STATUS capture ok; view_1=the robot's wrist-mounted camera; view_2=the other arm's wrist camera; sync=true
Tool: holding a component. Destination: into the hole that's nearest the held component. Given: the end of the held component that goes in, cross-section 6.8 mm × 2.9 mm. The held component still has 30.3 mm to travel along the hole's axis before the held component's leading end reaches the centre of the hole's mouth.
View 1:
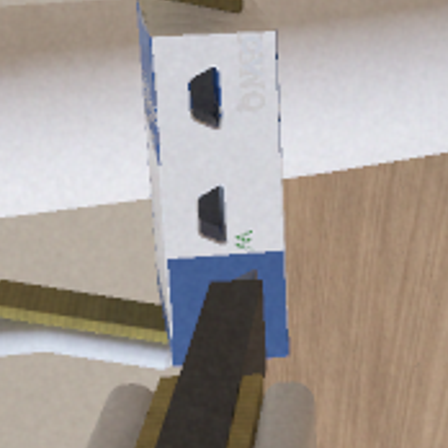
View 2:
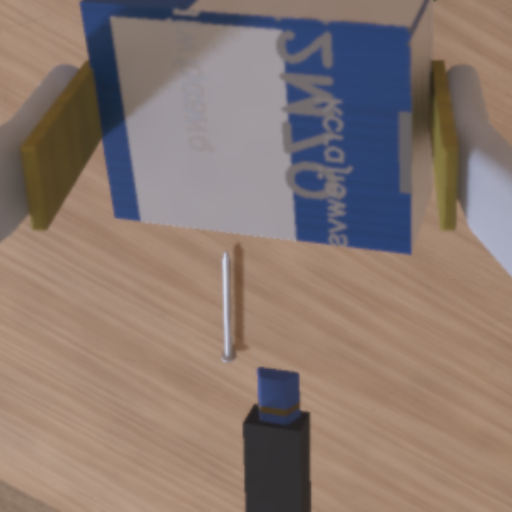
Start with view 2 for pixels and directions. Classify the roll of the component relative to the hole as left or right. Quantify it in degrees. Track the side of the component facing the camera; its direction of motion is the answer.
0°
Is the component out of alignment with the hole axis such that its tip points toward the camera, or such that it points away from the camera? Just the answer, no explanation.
Away
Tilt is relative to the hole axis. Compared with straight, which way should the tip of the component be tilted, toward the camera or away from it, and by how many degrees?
Toward the camera, 11°
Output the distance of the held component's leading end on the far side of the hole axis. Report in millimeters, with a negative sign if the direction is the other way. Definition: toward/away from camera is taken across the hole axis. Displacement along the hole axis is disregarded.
+0.7
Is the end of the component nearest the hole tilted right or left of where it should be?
right
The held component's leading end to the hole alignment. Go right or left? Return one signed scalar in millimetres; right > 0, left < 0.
+0.3
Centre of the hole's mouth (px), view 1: [212, 215]
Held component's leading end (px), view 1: [245, 300]
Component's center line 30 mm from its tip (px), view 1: [216, 412]
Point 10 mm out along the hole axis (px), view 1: [220, 239]
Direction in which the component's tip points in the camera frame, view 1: [-0.01, -0.37, 0.93]
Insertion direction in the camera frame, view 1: [-0.20, -0.38, 0.90]
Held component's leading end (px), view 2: [275, 374]
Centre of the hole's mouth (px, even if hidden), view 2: [263, 210]
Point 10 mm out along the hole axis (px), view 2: [268, 269]
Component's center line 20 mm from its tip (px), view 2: [278, 486]
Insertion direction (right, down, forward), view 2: [-0.02, -0.90, -0.44]
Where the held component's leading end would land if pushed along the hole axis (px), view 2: [261, 207]
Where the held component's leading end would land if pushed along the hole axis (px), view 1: [216, 219]
